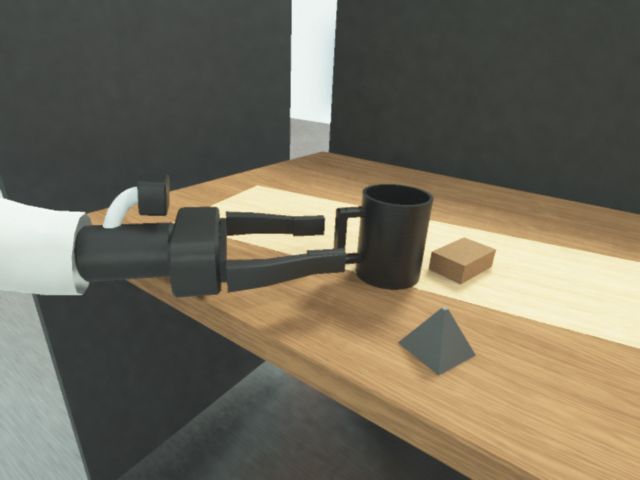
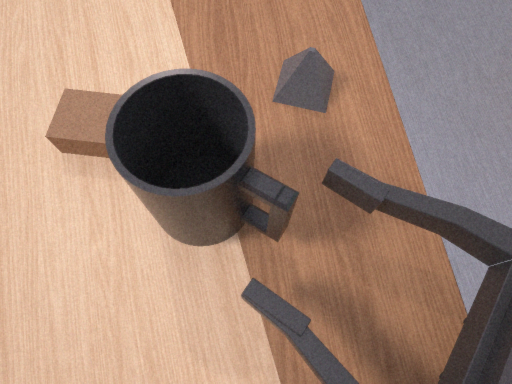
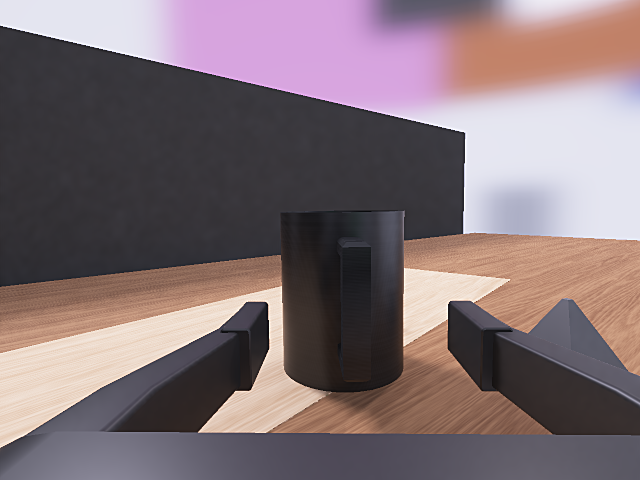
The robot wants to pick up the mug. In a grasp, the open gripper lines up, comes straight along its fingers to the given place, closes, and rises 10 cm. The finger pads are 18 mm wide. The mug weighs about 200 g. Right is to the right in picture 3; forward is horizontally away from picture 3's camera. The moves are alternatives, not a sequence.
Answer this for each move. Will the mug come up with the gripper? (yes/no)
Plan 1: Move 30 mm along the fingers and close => yes
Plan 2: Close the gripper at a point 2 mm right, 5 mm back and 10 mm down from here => no
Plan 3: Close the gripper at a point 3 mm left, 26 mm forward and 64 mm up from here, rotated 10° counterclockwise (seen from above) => no
